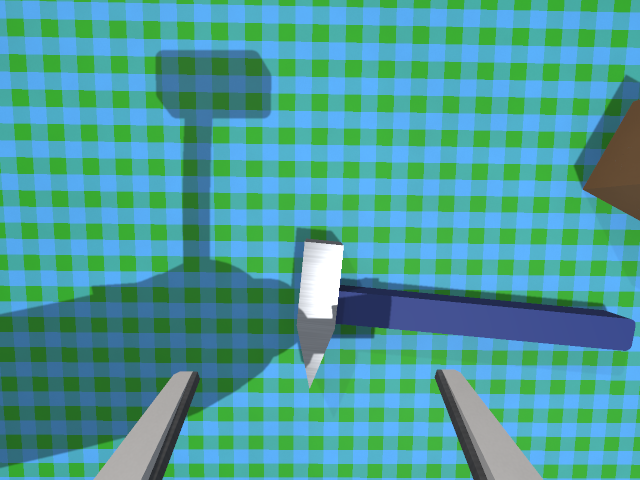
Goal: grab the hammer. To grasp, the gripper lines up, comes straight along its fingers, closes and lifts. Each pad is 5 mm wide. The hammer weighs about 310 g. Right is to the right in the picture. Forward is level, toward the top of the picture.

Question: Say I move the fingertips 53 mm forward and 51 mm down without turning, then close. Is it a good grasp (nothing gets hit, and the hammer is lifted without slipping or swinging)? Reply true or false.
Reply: false

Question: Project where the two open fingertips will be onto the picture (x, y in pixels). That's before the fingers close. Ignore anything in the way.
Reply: (232, 237) and (403, 236)
